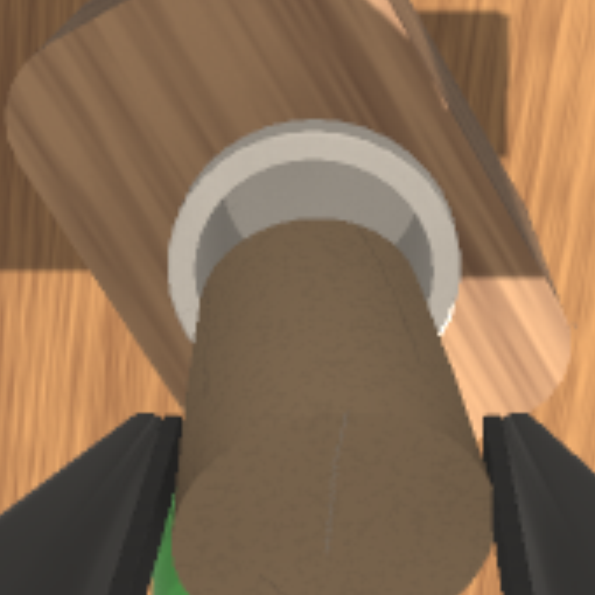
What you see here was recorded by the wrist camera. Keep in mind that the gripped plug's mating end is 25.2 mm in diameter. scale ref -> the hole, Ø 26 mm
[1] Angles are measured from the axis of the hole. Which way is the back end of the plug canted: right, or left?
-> It's canted right.
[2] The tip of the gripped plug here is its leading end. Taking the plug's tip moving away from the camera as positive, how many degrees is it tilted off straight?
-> -13°
